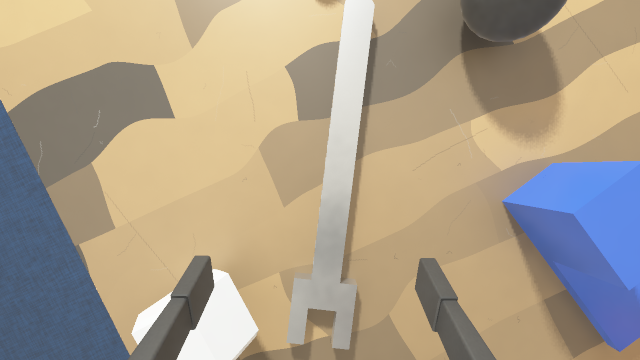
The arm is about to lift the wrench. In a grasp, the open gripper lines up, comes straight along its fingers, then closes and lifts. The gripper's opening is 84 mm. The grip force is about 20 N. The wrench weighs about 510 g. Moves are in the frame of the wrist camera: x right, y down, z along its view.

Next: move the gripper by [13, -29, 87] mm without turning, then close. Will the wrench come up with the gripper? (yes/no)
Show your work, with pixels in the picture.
Open fingertips: [276, 192] and [396, 193]
Their height above the table: 8 mm
Way in: clear.
The fingers overlap it by 7 mm from their tips.
Width at the pads: 21 mm
Once gripped, the pads press on it about 5° from head-on.
Weight: about 510 g
Center of mass: [336, 190]
The pads can hold that.
Answer: yes
